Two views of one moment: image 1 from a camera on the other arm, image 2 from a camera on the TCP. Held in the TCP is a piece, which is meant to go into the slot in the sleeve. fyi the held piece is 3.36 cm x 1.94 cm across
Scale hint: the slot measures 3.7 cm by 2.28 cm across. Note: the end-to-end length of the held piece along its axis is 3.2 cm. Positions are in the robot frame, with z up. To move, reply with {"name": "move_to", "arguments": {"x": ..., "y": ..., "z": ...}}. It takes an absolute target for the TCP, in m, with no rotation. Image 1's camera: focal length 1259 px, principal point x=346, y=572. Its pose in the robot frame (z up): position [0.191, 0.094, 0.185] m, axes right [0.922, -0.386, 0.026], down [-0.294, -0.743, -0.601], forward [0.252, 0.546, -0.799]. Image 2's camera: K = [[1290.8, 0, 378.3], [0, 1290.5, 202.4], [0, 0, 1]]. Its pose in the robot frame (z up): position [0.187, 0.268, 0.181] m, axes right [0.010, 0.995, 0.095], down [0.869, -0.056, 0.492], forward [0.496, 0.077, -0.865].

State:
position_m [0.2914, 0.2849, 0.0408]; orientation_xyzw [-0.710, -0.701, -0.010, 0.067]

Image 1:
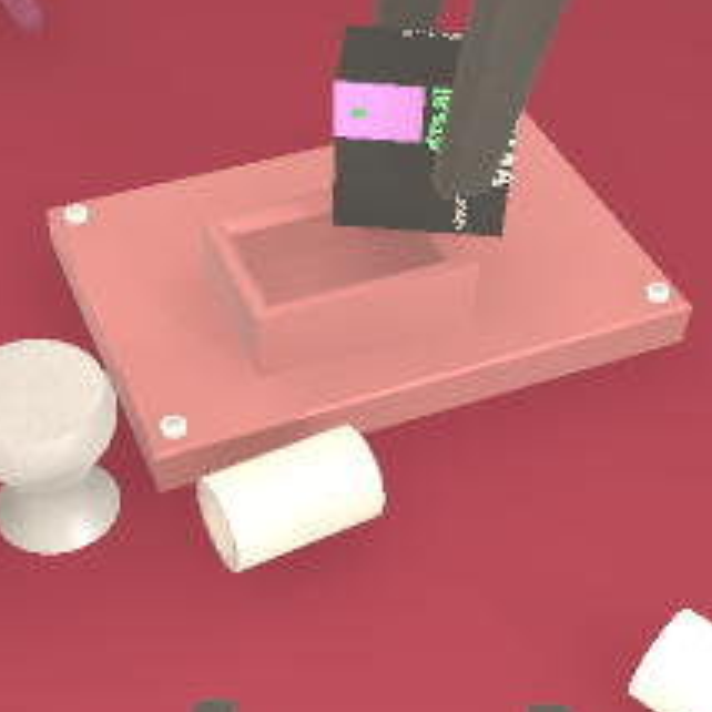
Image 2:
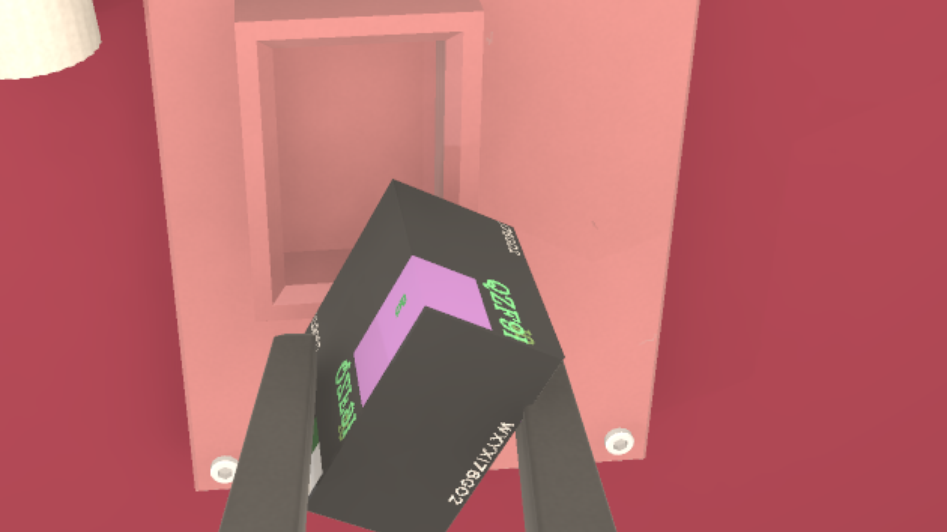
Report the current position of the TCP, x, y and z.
[0.2914, 0.2849, 0.0408]
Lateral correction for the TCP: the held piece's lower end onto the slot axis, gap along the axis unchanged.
{"name": "move_to", "arguments": {"x": 0.2717, "y": 0.2802, "z": 0.0408}}
